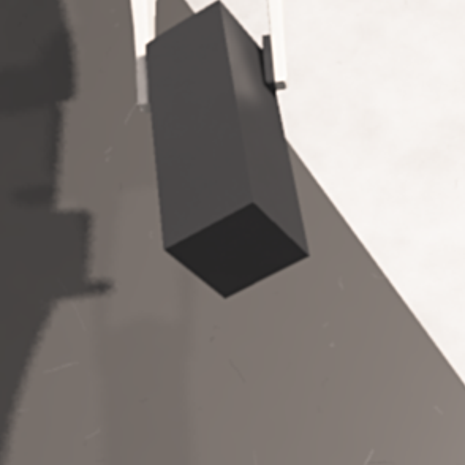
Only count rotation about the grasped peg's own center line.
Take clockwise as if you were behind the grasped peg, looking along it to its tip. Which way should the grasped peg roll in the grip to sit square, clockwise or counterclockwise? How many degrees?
Counterclockwise, 21 degrees

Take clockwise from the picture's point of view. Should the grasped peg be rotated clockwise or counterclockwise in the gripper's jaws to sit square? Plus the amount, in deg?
Clockwise, 21 degrees

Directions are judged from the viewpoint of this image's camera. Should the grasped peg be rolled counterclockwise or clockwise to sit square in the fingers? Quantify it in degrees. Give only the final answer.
Clockwise, 21 degrees
